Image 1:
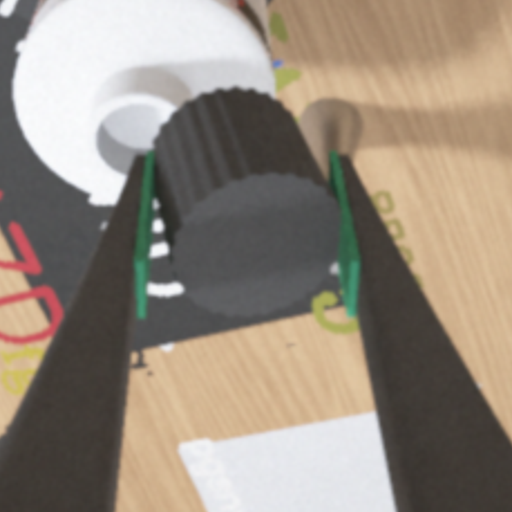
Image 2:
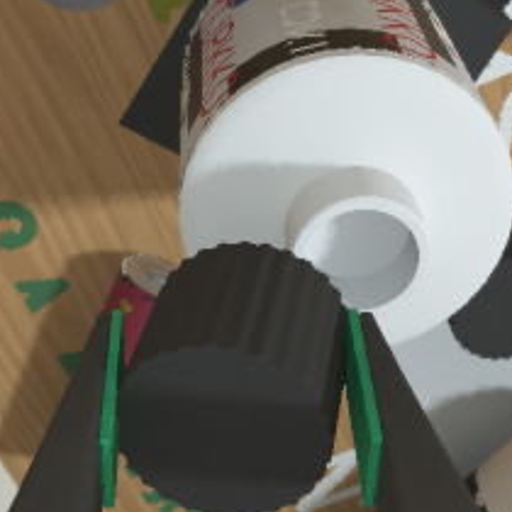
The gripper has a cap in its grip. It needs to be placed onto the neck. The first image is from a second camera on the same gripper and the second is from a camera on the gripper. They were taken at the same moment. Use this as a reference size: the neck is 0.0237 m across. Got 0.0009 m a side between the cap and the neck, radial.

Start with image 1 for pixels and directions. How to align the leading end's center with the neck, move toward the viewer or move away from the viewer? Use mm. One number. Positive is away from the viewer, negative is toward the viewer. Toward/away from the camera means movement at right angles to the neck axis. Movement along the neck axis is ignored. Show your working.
Image 1: leading end at [226, 153], neck at [140, 141]
Image 2: leading end at [252, 326], neck at [360, 261]
Let g be the gap along the axis, d the offset away from image 1's camera, and s the offset to the right in image 1
s ≈ 17.8 mm
In image 1 it looks 0.5 mm out along the axis: 0.59 g + 0.81 d - 0.06 s = 0.5
In image 2 it looks 6.2 mm out along the axis: 0.53 g - 0.81 d - 0.26 s = 6.2
Solving: g = 11.1 mm, d = -6.1 mm
So: +6.1
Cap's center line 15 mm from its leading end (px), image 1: [243, 201]
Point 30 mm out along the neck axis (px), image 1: [128, 239]
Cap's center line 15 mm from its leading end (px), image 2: [235, 383]
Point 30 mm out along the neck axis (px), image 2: [385, 368]
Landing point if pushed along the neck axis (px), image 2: [249, 289]
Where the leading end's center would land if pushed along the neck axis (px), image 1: [225, 121]
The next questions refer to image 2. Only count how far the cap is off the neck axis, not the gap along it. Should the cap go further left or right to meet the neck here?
right
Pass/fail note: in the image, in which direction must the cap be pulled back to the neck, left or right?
Right
